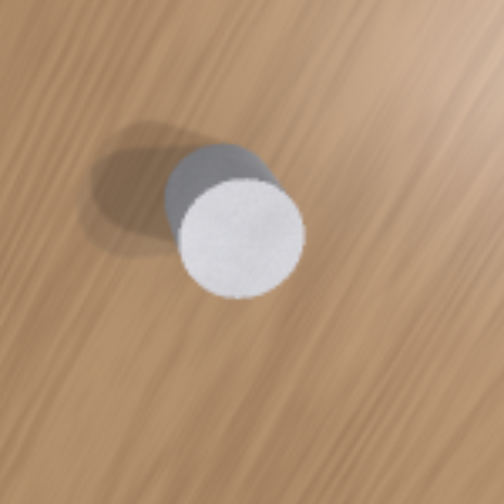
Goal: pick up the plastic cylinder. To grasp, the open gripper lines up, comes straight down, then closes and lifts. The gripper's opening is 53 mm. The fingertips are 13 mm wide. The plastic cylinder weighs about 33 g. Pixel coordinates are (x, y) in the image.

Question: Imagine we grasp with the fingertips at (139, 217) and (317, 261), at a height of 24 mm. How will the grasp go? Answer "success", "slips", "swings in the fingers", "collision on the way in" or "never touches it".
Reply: success
